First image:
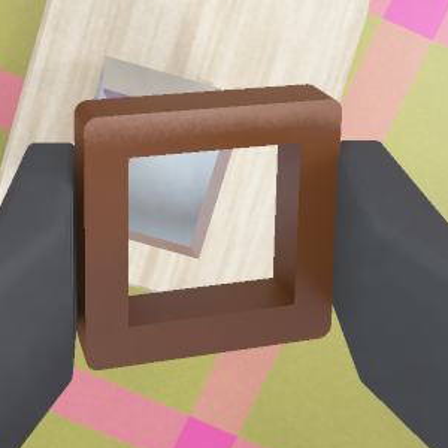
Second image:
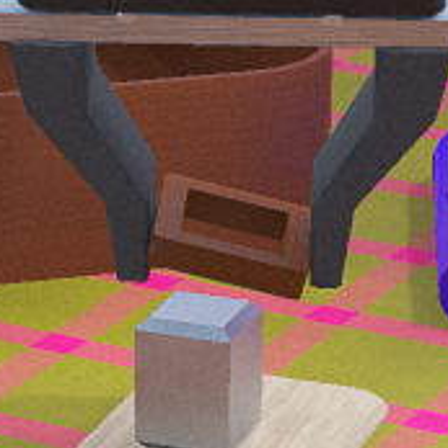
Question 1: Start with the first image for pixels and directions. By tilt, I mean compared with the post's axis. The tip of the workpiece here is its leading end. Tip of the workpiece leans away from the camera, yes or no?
No
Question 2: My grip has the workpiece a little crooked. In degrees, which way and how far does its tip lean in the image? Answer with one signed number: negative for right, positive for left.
12.7°
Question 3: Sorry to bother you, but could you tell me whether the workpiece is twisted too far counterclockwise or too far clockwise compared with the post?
Counterclockwise
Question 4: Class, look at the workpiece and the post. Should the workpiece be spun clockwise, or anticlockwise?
clockwise
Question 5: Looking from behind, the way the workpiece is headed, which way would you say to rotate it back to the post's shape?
Clockwise.
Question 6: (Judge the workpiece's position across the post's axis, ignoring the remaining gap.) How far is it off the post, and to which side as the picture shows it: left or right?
4.8 mm to the right
